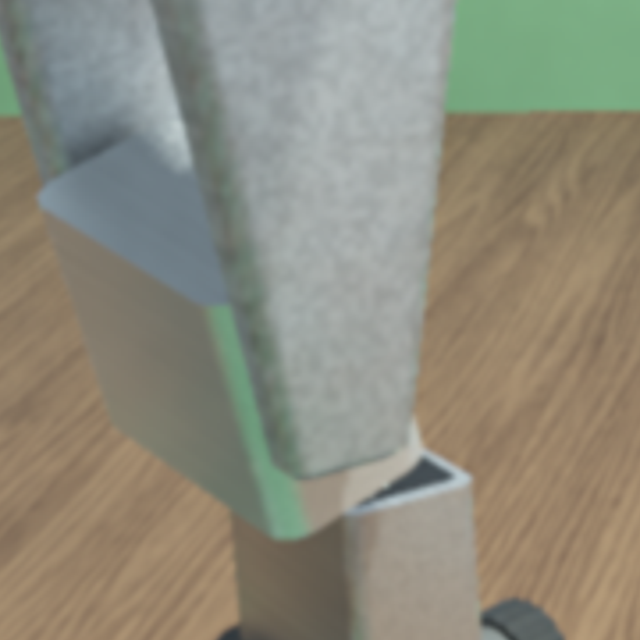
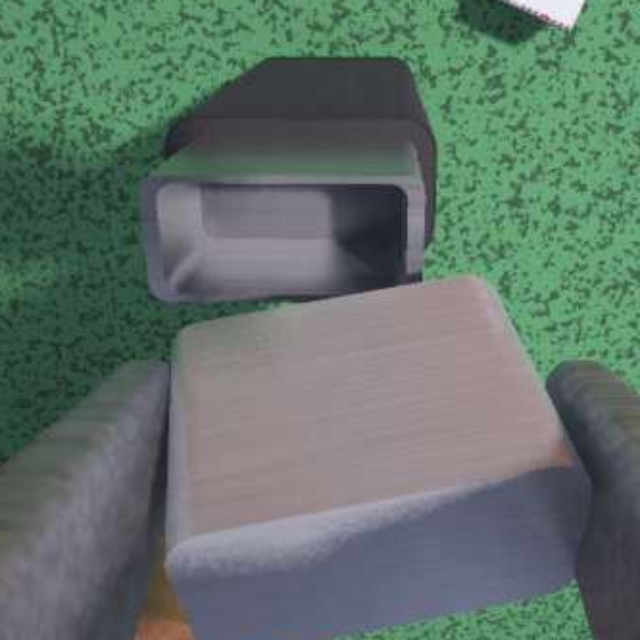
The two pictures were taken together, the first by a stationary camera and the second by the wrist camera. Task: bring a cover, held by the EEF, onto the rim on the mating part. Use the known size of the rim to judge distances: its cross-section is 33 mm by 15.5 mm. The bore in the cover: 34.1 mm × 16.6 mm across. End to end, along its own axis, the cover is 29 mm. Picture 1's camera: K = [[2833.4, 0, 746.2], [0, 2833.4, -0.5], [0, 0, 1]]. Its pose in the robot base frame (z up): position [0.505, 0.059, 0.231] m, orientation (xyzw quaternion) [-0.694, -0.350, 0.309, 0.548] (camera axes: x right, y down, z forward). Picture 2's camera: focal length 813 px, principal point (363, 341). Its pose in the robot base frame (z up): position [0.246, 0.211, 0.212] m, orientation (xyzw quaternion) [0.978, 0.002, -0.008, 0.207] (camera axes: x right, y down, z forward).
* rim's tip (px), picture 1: (343, 455)
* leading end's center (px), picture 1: (263, 434)
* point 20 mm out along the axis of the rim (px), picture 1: (329, 280)
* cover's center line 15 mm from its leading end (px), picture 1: (228, 318)
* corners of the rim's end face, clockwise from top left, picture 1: (215, 431), (339, 399), (478, 481), (347, 518)
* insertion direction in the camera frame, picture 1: [0.04, 0.98, 0.21]
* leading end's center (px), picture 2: (342, 361)
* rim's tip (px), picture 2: (283, 240)
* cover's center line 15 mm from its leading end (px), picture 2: (363, 456)
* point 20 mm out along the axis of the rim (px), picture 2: (261, 302)
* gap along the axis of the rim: 7.5 mm
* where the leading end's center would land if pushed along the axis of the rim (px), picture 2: (344, 335)
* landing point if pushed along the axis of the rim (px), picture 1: (269, 502)
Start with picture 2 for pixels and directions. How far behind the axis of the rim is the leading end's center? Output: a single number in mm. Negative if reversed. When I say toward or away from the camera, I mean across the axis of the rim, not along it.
10.4
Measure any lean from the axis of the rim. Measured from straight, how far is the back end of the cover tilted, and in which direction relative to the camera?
13°, away from the camera
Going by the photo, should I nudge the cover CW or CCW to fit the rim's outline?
Nudge it 7° CW.
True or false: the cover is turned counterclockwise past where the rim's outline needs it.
True
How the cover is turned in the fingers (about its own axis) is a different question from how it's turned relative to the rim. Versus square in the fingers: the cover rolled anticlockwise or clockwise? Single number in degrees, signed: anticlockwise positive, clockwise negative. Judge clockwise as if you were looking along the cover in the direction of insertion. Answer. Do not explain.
6
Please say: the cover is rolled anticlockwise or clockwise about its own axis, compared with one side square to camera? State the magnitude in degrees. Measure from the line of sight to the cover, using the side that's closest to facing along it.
3° clockwise
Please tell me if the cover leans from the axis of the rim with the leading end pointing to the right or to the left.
left
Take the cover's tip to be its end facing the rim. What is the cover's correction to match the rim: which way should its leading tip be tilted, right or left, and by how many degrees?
Right, 13 degrees
